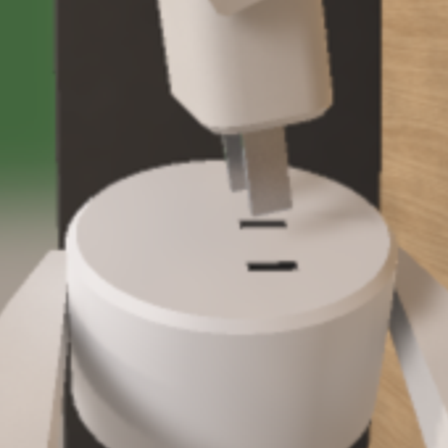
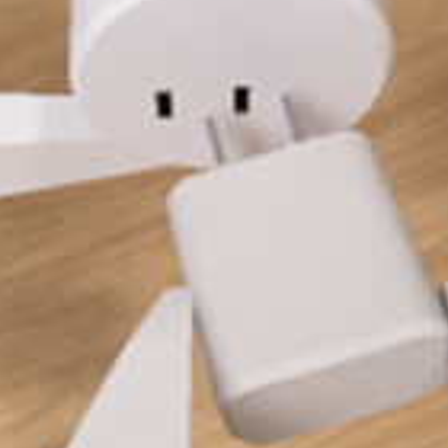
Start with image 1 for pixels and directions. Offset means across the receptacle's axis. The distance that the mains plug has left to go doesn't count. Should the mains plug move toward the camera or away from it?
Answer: toward

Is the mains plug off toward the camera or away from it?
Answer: away

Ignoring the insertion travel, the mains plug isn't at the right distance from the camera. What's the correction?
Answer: Bring it closer to the camera.

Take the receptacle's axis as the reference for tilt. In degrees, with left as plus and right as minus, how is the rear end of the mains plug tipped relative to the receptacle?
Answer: +9°

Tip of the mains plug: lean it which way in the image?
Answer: Left

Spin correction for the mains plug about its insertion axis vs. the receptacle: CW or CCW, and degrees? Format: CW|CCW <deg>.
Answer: CW 10

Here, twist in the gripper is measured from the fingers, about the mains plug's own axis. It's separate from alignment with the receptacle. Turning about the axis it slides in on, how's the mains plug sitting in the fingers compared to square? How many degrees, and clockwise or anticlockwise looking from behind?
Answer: 11 degrees anticlockwise

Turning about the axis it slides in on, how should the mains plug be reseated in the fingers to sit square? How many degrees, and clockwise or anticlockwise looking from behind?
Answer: 11 degrees clockwise

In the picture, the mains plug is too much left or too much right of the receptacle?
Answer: Too much left

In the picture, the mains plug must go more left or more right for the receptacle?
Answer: More right

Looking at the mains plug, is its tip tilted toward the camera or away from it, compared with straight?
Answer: toward
